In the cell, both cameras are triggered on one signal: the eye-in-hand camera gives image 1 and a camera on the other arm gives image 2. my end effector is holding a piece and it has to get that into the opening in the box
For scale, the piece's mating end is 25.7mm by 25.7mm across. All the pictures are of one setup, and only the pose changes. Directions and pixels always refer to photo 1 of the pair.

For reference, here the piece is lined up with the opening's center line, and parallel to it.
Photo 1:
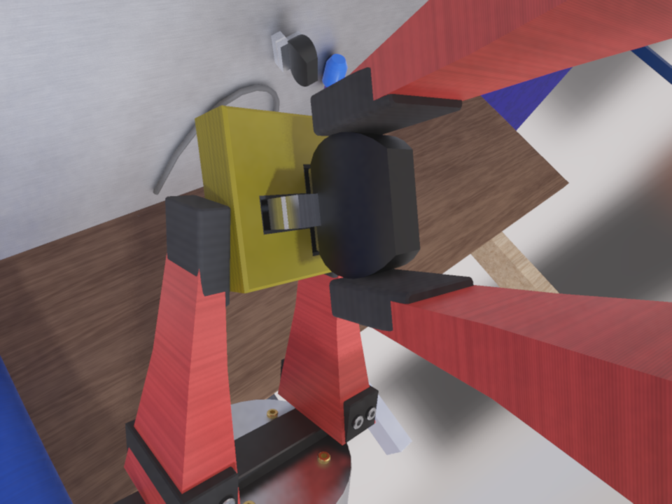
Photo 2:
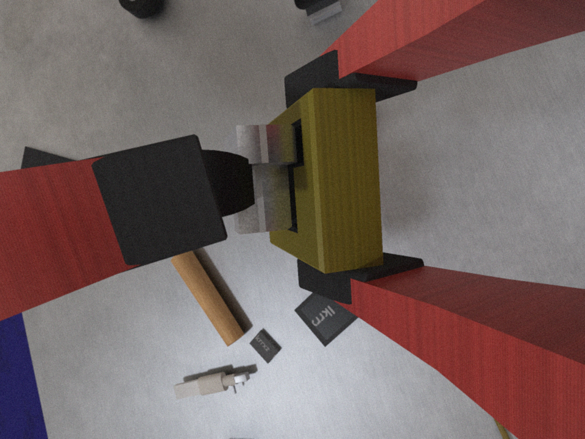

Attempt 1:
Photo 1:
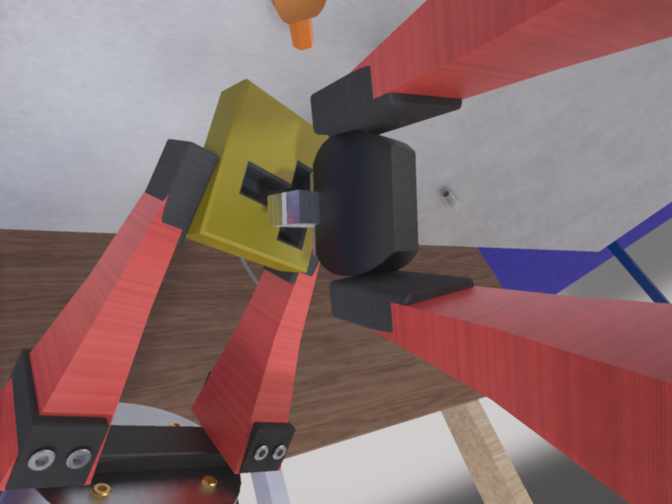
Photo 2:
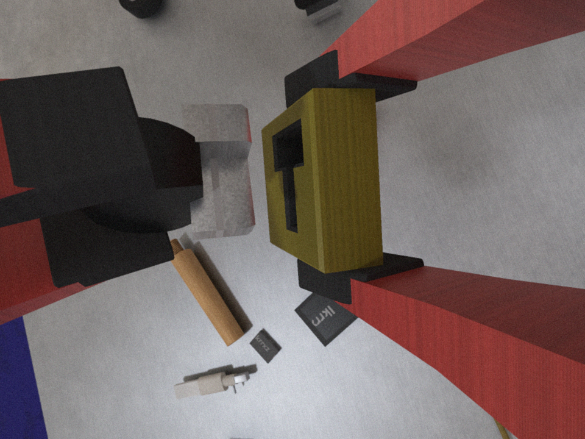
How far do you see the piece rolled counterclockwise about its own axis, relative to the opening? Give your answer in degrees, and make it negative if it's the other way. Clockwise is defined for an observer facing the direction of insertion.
+19
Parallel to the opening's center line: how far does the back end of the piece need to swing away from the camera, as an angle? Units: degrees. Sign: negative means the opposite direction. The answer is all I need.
-2
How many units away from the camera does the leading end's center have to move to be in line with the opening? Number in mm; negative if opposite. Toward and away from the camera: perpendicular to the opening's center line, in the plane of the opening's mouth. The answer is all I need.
+2.5
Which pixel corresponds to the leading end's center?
(301, 213)
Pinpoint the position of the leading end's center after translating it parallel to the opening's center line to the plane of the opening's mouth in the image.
(276, 215)

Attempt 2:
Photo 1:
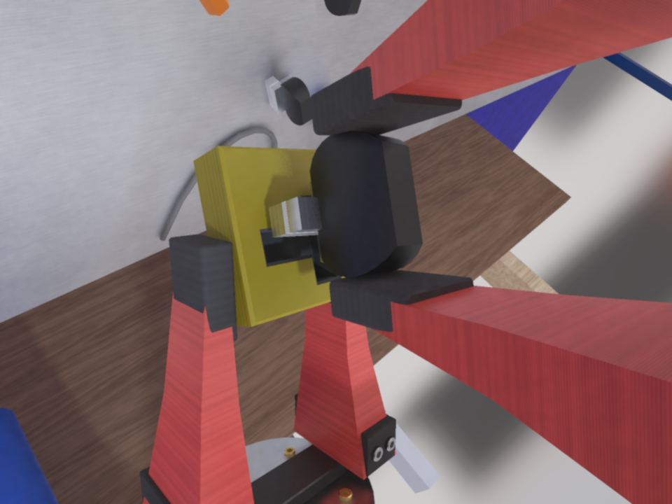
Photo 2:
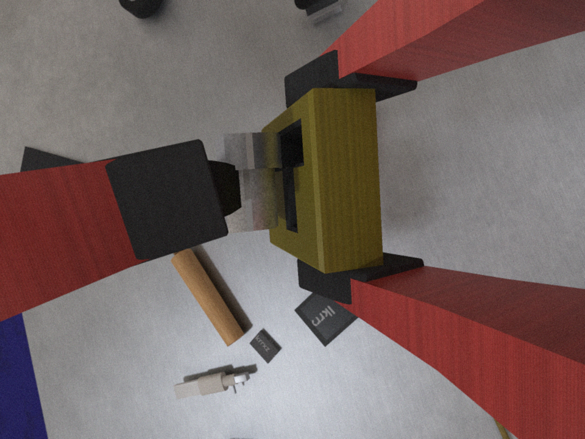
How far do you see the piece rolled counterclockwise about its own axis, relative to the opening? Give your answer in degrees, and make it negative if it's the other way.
-4
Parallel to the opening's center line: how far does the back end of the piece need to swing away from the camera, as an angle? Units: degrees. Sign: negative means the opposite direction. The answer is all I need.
0
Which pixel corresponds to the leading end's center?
(304, 222)
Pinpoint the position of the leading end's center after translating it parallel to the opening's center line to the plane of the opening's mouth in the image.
(298, 223)

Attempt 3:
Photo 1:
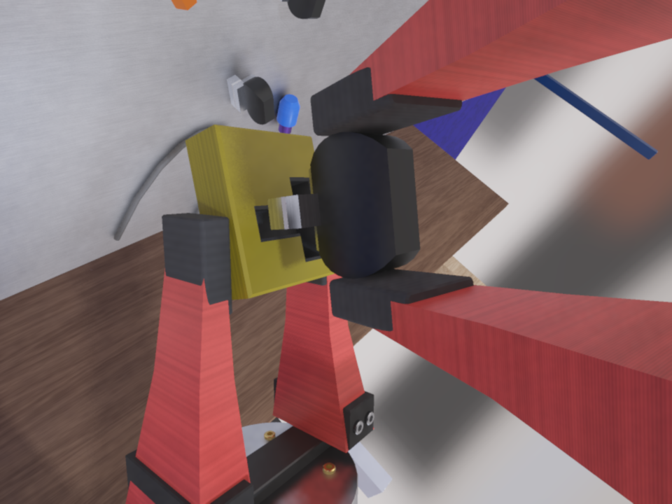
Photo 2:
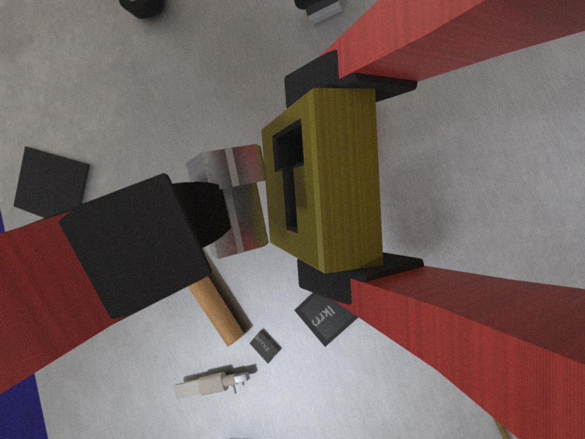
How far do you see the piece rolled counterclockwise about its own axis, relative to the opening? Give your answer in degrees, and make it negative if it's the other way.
0
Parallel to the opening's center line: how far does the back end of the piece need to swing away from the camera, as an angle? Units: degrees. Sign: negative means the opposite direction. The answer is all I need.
+8
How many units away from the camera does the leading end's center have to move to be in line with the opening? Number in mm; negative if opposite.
+3.7
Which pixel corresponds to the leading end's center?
(302, 211)
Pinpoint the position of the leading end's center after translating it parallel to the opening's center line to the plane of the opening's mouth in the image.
(281, 217)

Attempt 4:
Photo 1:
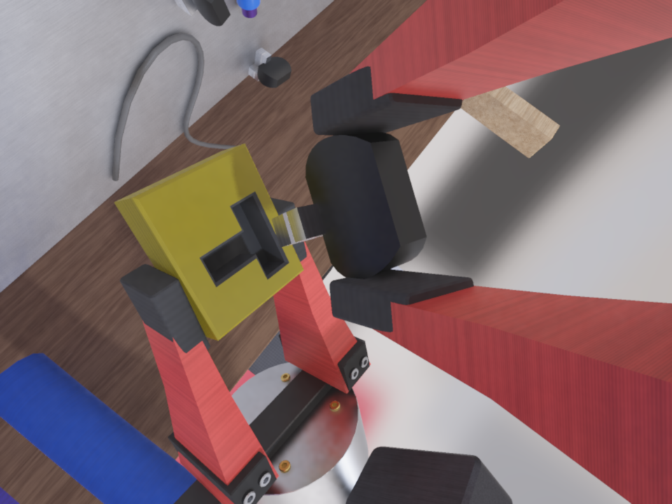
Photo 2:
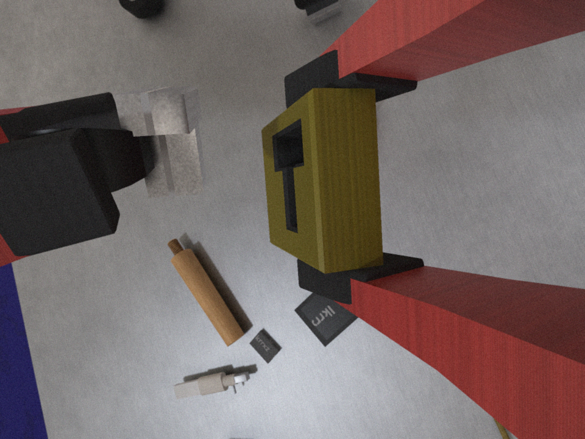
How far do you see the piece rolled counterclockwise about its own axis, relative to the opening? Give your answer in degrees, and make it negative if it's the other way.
-18
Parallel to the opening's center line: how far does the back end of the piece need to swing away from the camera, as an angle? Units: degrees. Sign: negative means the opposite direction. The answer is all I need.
+6
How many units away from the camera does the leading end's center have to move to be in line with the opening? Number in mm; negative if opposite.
-9.4
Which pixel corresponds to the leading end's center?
(309, 225)
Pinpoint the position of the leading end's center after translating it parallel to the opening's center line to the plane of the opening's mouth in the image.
(265, 227)

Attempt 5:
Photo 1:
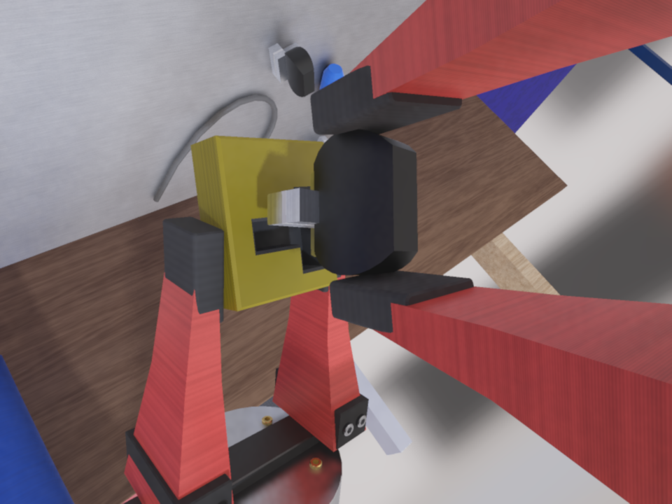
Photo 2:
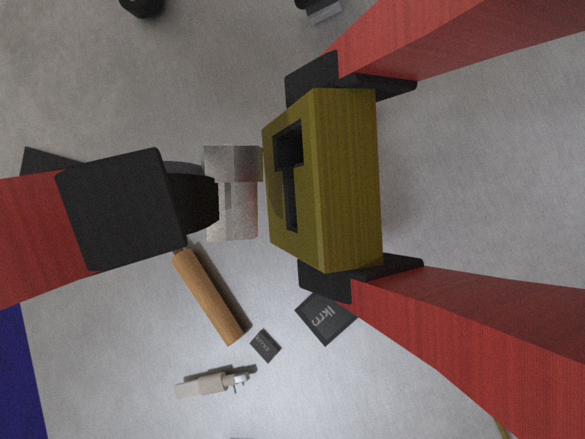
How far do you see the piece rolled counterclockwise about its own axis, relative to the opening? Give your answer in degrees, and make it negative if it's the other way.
-9
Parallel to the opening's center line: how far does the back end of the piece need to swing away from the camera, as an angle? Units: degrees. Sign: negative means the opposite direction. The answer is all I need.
-2
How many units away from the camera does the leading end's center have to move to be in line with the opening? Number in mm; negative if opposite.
+2.4
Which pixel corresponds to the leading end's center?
(300, 213)
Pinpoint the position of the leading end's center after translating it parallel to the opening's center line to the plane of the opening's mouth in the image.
(283, 215)
